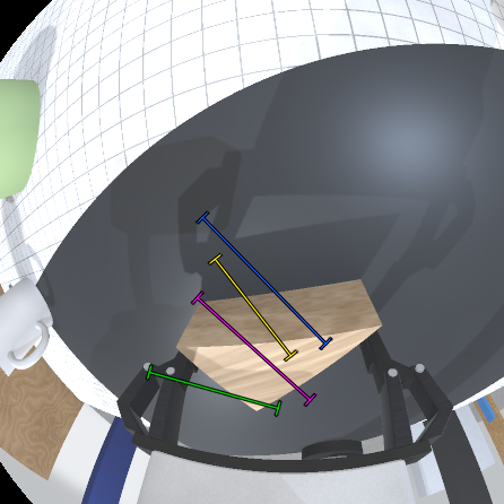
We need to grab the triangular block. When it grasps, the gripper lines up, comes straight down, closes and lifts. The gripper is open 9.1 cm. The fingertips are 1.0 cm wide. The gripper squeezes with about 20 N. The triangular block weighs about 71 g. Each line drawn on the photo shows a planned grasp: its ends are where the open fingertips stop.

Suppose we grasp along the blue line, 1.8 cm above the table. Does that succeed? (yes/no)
yes
